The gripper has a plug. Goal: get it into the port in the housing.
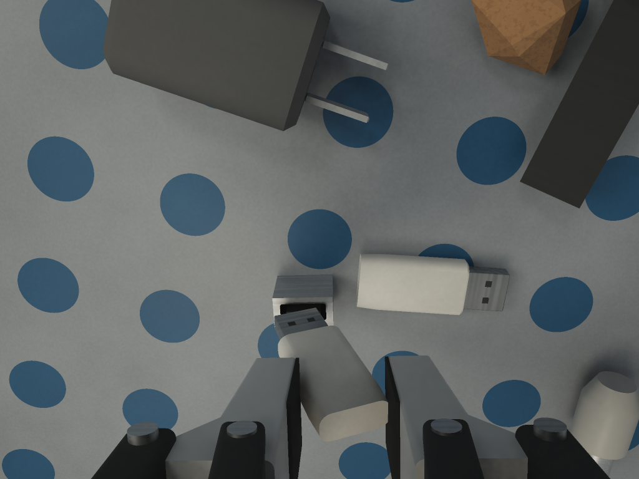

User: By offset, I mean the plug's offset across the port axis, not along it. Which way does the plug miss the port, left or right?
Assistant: left
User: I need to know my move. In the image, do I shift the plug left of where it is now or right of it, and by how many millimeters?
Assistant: Right of it, 1.9 mm
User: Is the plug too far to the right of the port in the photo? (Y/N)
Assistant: N
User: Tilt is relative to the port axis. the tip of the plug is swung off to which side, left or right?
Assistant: left
